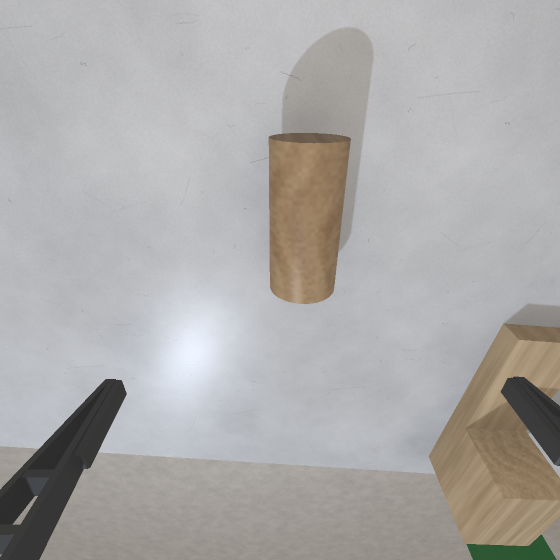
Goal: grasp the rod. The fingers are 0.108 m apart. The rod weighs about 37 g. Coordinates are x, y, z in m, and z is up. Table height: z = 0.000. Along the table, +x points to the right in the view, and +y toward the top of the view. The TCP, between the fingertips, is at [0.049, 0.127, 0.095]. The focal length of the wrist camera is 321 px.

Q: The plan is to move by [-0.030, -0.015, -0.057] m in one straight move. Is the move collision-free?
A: Yes.

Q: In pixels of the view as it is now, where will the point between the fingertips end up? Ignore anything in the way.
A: [236, 310]

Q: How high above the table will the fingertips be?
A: 0.038 m
